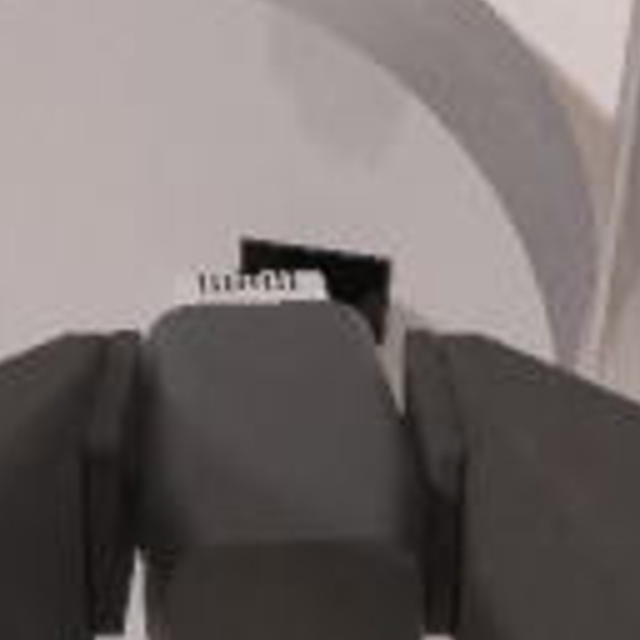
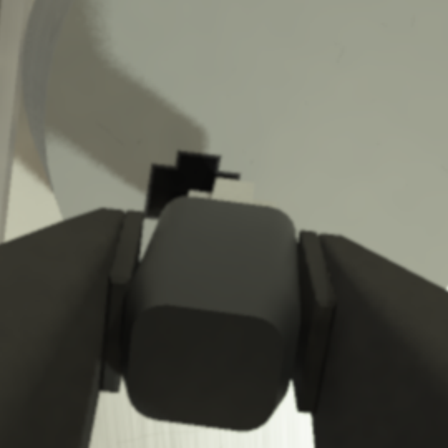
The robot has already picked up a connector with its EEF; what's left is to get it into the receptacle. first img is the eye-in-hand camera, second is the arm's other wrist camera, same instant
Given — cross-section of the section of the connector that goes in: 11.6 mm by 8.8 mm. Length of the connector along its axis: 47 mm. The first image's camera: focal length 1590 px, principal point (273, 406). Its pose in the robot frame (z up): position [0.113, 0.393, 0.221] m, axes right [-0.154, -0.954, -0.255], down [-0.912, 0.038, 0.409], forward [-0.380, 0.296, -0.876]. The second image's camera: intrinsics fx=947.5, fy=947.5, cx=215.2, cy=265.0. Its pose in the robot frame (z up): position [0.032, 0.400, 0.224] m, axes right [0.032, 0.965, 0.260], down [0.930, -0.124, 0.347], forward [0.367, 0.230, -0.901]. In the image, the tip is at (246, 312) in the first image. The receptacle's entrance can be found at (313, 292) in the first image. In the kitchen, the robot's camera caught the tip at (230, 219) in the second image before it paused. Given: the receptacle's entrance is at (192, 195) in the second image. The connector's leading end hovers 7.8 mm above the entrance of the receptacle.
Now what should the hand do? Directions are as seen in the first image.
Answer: Swing the connector's back end 19° to the left, pivoting on its tip. Twist it 4° clockwise, as seen from its back end. Move the connector 3.5 mm to the right and 0.9 mm toward the bottom of the picture. Then guide it straight in.
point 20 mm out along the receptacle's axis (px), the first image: (248, 388)
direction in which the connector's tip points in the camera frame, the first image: [-0.07, -0.42, 0.91]
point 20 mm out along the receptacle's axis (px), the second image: (231, 242)
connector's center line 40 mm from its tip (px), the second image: (209, 339)
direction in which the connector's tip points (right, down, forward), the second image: [0.06, -0.33, 0.94]
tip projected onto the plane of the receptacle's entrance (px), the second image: (215, 202)
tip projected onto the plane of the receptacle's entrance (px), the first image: (271, 278)
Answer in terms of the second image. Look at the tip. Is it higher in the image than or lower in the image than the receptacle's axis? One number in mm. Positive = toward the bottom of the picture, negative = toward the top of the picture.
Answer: 1.3
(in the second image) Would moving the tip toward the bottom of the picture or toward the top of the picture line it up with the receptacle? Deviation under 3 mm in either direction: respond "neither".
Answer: neither
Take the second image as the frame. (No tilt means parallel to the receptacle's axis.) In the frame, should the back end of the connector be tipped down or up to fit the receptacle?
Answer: down
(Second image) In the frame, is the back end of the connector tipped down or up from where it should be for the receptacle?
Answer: up
